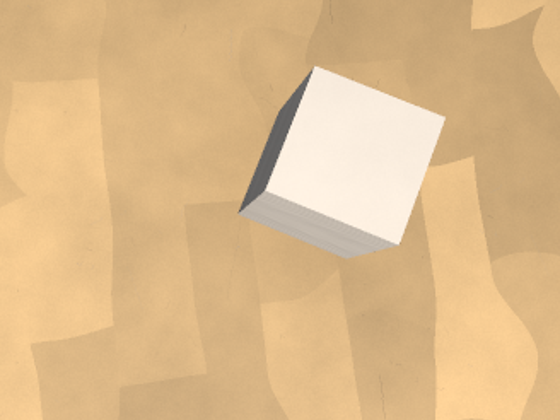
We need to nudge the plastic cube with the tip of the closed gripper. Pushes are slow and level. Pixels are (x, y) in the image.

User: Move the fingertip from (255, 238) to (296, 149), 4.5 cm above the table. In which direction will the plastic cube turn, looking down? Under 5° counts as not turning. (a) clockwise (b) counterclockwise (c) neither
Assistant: a
